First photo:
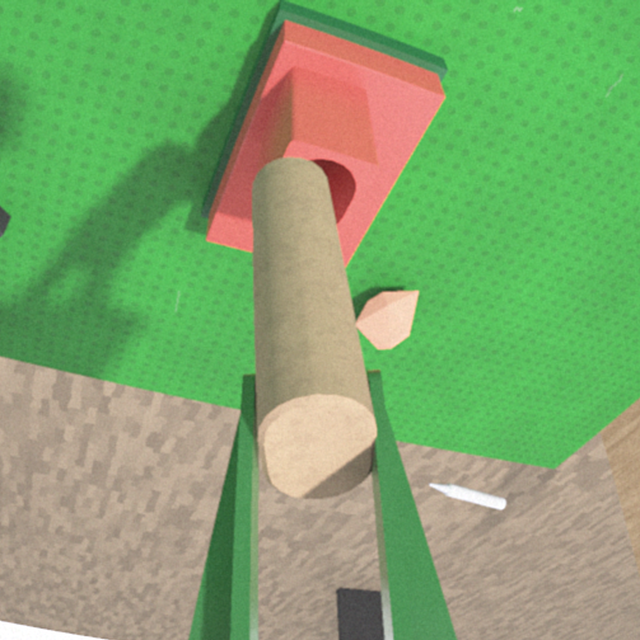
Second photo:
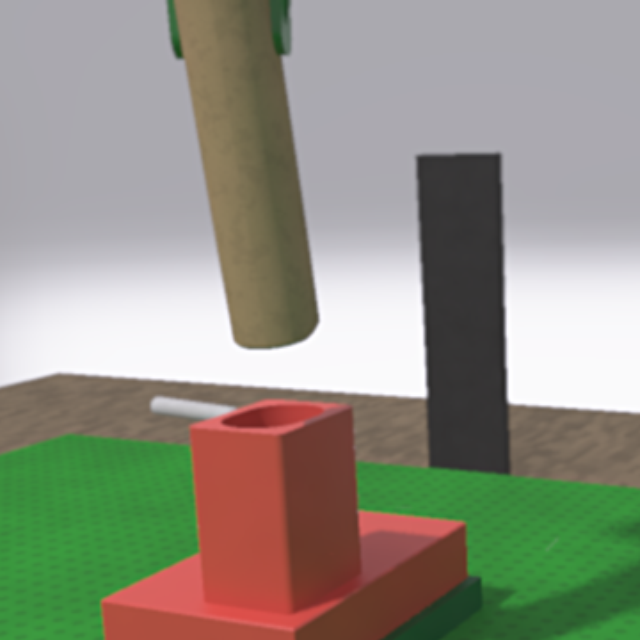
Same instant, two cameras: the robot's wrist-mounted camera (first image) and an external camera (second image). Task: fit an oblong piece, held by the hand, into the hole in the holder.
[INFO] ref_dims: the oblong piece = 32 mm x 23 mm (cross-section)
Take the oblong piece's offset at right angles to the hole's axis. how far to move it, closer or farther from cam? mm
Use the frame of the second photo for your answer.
farther, 21.7 mm

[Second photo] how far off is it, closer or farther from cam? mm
closer, 21.7 mm

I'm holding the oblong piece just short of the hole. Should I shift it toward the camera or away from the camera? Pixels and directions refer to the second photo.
I should shift it away from the camera.

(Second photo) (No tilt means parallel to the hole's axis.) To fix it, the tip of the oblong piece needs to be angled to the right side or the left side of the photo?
It needs to be angled to the left side.

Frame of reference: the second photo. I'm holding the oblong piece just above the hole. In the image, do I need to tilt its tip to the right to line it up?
No

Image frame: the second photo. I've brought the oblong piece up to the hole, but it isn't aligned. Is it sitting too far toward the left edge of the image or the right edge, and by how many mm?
The right edge, 2.9 mm

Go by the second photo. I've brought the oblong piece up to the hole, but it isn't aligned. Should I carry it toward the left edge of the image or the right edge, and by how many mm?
The left edge, 2.9 mm

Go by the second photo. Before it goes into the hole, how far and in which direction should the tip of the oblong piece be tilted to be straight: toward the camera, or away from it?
7° toward the camera

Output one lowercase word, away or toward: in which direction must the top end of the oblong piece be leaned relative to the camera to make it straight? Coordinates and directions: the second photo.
away

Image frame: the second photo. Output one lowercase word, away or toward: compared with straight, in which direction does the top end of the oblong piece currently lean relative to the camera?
toward
